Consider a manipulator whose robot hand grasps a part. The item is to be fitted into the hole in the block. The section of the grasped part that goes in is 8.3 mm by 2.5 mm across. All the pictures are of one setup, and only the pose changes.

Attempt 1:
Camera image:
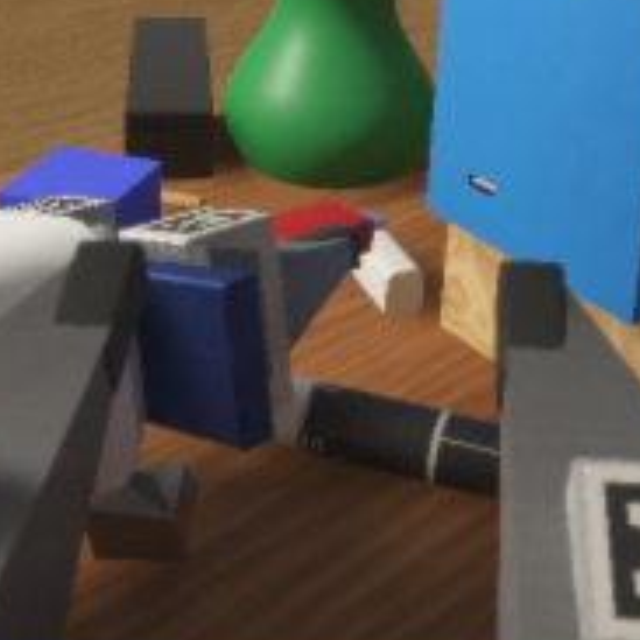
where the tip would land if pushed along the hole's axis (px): (469, 190)
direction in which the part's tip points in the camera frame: [0.63, -0.11, 0.77]

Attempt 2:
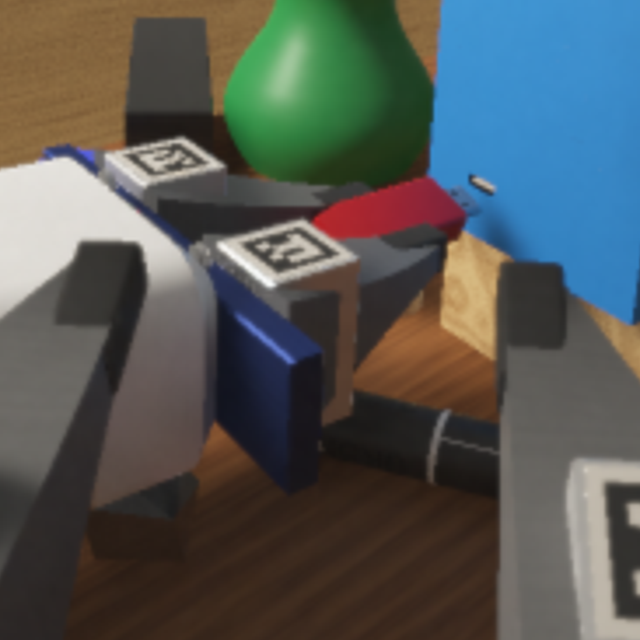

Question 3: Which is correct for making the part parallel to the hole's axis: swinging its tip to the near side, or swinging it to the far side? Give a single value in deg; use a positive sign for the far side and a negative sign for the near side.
-1

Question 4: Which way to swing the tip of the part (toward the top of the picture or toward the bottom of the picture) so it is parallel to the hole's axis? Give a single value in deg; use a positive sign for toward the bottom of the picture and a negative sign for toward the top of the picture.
1
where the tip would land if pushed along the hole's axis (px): (486, 194)
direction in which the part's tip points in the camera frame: [0.73, -0.15, 0.67]

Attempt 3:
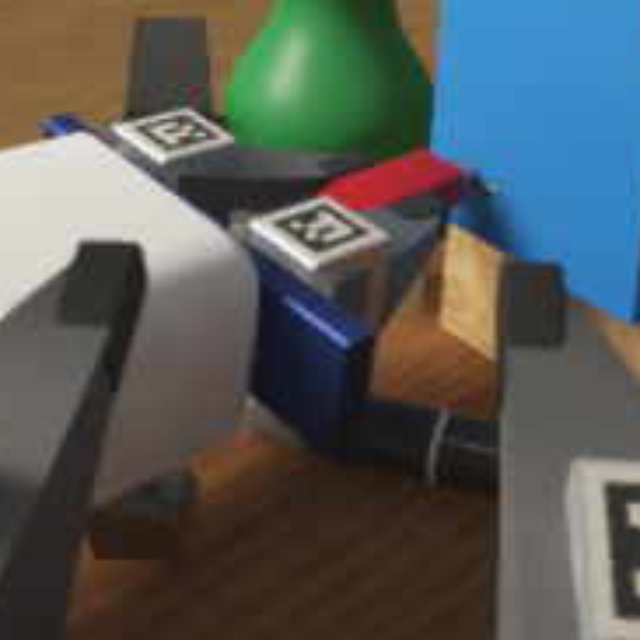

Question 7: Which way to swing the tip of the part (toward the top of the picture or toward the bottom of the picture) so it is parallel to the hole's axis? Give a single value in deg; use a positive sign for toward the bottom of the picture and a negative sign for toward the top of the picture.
4
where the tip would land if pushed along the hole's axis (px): (469, 165)
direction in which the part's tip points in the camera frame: [0.73, -0.21, 0.65]

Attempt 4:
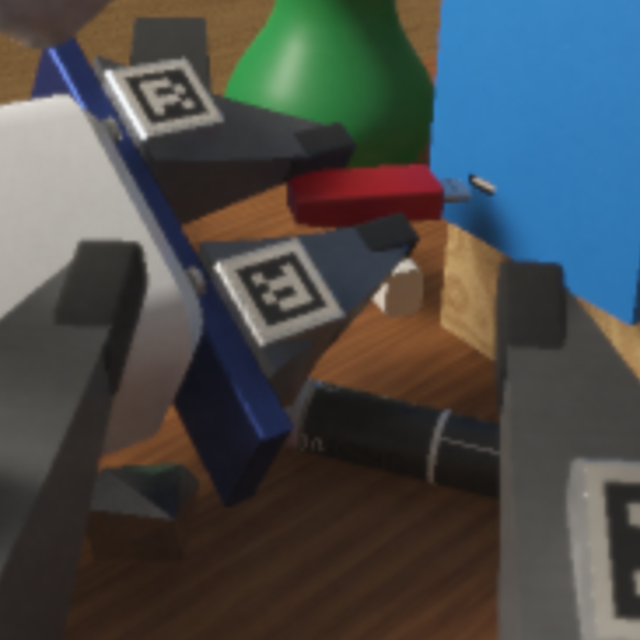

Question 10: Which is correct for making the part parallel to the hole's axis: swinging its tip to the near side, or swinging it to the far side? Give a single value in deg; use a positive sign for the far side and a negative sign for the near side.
19

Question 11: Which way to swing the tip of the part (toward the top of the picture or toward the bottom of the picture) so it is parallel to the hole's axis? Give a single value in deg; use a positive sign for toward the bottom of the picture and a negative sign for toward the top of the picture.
-12
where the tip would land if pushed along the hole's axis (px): (480, 184)
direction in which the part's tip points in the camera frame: [0.94, -0.03, 0.34]

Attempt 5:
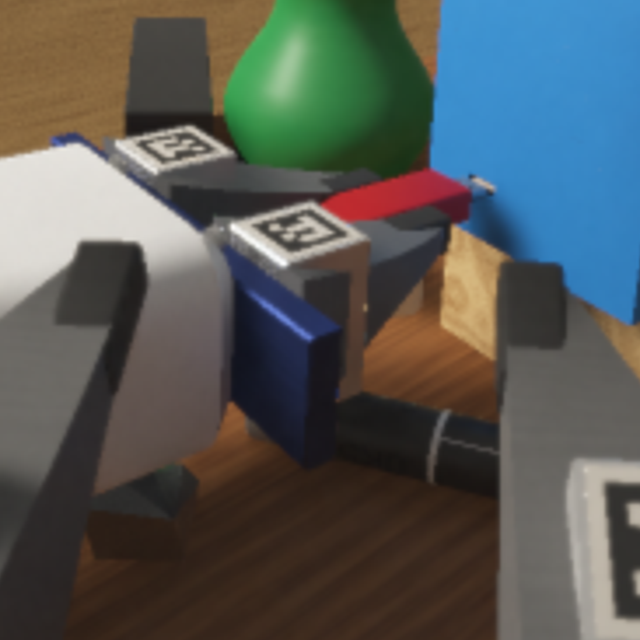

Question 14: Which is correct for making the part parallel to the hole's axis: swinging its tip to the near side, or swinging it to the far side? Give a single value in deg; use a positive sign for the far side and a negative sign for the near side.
0

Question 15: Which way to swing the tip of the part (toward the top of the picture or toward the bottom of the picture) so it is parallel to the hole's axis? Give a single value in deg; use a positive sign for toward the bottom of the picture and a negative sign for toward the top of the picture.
0
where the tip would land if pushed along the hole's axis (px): (481, 184)
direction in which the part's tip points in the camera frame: [0.75, -0.15, 0.65]

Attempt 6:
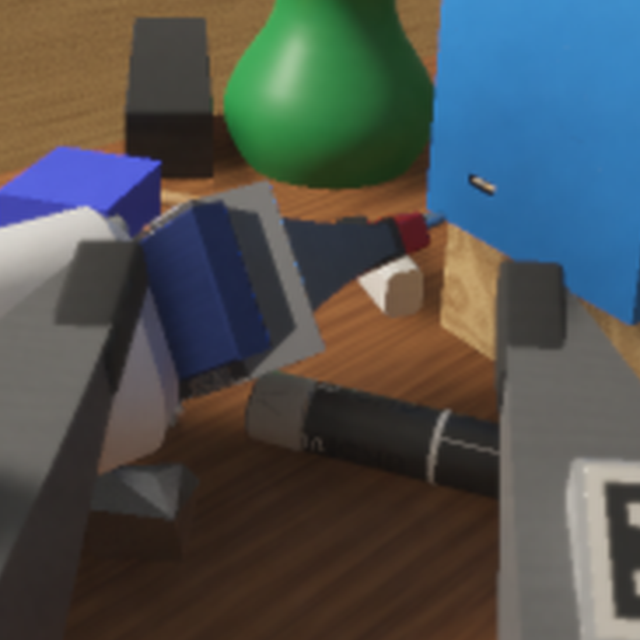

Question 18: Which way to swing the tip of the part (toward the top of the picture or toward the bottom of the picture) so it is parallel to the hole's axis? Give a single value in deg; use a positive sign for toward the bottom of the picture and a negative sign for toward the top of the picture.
5
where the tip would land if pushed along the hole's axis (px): (476, 205)
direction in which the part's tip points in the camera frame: [0.75, -0.25, 0.61]

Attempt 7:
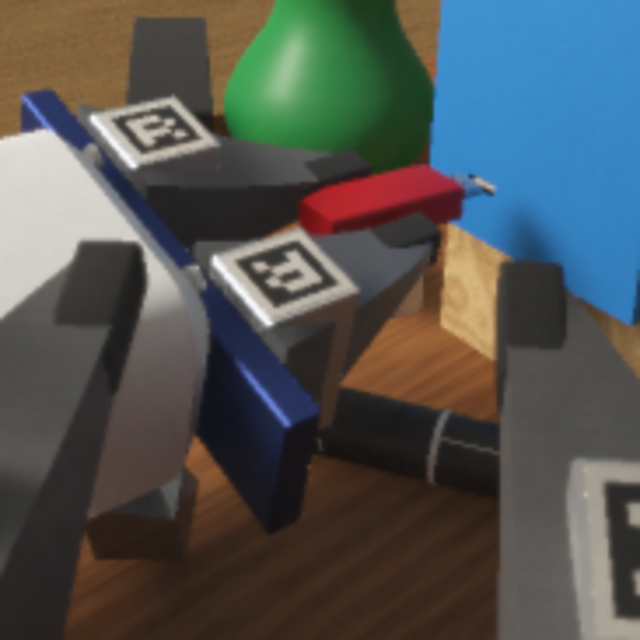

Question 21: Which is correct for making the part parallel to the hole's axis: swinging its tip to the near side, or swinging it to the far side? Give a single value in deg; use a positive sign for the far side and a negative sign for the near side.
2

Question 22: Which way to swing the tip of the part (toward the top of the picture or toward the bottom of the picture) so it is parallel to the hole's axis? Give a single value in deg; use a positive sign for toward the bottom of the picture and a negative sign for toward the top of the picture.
-1
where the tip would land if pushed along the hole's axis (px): (507, 172)
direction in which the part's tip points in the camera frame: [0.78, -0.14, 0.62]

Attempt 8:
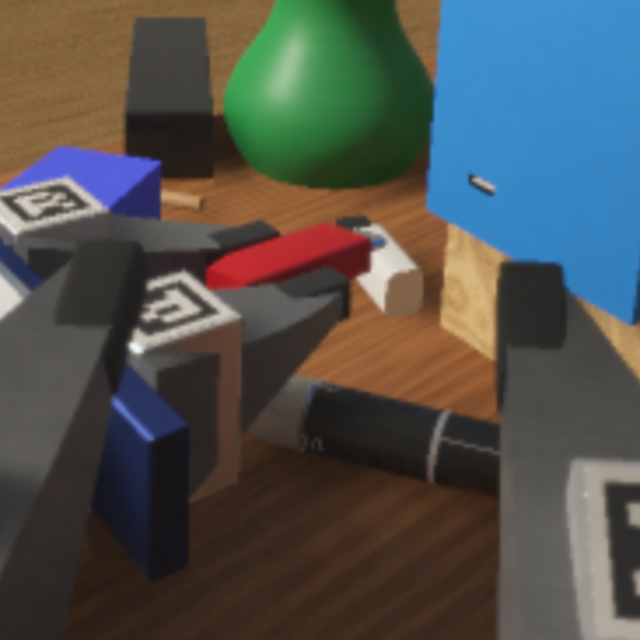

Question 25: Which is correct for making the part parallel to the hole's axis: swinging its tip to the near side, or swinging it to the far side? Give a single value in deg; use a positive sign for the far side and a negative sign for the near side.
-8

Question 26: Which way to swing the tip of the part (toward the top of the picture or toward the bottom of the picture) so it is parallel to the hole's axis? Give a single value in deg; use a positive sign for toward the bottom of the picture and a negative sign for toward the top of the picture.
2
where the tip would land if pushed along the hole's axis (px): (477, 205)
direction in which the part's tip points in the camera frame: [0.65, -0.14, 0.75]
